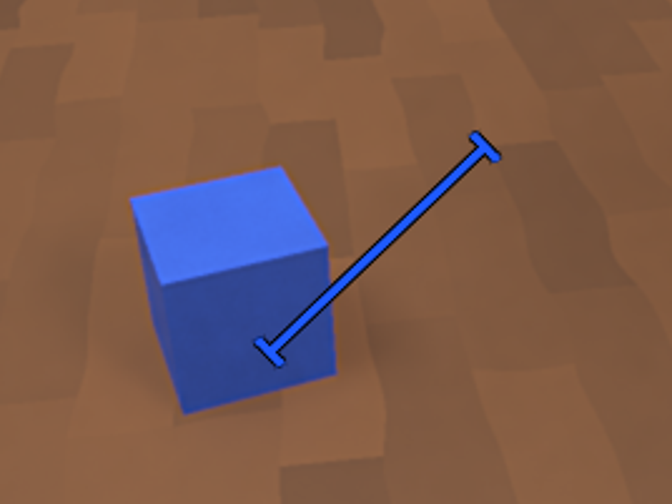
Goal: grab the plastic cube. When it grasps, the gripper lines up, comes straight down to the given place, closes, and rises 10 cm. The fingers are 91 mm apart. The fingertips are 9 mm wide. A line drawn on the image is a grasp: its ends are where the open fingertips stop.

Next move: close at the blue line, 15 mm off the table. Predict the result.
A finger catches its edge, and pushes it aside.
